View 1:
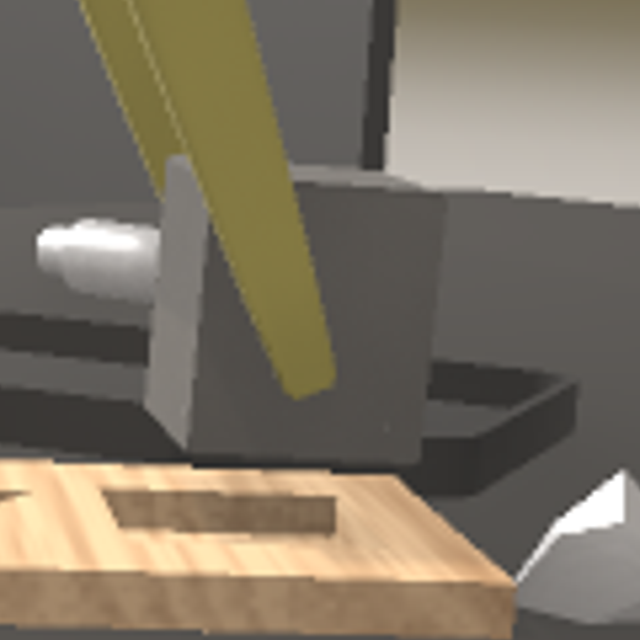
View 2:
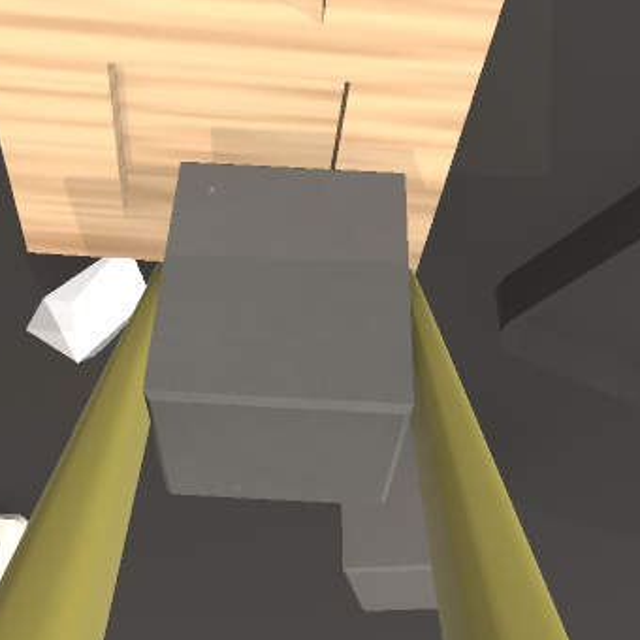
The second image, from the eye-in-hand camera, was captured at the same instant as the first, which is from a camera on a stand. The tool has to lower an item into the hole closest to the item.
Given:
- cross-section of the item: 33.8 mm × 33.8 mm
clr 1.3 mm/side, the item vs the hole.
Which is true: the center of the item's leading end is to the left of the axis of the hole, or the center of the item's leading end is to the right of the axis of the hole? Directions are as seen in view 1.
Right
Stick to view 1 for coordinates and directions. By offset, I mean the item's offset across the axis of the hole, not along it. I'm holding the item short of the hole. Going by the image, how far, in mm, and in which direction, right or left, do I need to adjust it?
5 mm, left
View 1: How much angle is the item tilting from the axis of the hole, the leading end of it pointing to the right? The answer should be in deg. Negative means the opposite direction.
-2
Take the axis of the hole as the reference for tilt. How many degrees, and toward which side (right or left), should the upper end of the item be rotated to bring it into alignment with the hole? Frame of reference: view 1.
2° to the left
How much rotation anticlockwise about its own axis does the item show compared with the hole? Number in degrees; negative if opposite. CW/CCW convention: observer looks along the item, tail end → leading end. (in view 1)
+3
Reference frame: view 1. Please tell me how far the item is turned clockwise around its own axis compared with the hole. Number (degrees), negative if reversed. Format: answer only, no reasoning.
-3
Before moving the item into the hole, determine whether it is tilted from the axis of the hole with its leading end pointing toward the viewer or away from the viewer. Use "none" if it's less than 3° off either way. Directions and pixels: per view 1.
none
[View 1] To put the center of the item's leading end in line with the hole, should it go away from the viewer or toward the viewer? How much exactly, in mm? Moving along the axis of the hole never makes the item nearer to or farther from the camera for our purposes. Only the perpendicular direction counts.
Toward, 12 mm
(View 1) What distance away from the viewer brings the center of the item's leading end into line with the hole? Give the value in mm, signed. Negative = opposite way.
-12
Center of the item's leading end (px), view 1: (276, 440)
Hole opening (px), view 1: (237, 516)
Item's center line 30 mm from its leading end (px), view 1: (296, 238)
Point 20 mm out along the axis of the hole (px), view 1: (247, 378)
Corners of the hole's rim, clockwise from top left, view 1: (98, 487), (337, 496), (389, 548), (125, 539)
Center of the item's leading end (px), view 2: (290, 230)
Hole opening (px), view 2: (226, 155)
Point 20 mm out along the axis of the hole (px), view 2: (217, 252)
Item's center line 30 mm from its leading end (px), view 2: (280, 395)
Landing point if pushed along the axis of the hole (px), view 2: (292, 188)
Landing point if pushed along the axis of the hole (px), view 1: (272, 502)
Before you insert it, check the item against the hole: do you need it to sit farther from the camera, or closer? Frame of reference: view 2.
Closer
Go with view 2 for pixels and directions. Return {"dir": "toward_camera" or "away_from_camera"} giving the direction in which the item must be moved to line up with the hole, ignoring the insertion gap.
{"dir": "toward_camera"}
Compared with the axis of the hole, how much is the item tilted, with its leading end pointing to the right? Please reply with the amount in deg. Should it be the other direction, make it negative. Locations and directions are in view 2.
+1
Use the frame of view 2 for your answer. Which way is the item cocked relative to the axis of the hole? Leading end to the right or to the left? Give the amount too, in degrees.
Right, 1°
